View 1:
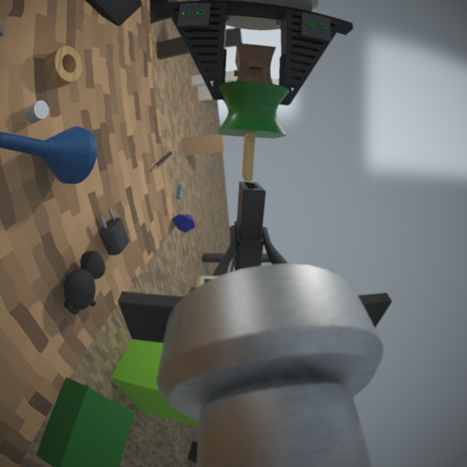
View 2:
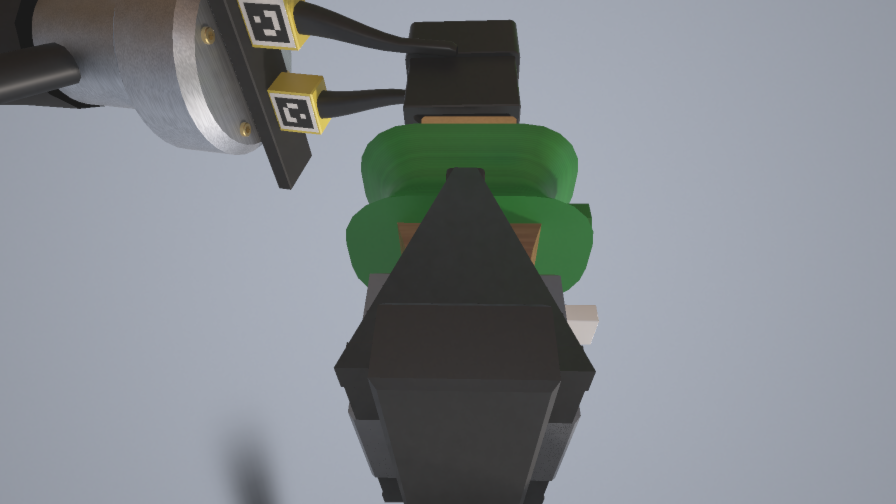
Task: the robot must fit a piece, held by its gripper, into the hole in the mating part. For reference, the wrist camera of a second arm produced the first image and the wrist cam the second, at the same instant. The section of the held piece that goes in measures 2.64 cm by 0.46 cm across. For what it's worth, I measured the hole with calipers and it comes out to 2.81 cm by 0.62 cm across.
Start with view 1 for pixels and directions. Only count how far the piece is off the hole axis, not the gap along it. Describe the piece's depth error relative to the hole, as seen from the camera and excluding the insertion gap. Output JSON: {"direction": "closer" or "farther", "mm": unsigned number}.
{"direction": "farther", "mm": 1.7}
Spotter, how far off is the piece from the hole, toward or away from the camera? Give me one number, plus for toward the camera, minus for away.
-1.7 mm
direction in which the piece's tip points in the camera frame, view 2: [0.02, -0.76, 0.65]
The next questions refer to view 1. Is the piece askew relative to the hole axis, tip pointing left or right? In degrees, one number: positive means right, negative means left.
0.0
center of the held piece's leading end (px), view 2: (468, 122)
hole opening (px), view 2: (461, 122)
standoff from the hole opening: 3.4 mm
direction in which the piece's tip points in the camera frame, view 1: [-0.05, 0.94, 0.32]
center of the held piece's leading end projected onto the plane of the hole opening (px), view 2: (468, 115)
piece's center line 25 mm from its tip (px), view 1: (249, 135)
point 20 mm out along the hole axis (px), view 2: (461, 167)
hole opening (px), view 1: (251, 185)
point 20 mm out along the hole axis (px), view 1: (253, 150)
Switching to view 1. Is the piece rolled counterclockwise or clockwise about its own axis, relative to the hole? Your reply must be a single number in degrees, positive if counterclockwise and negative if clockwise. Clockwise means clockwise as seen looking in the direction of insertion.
-1.1
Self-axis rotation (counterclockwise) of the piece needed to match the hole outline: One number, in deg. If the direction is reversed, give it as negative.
+1.1
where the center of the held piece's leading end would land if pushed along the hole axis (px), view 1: (246, 184)
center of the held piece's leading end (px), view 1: (247, 178)
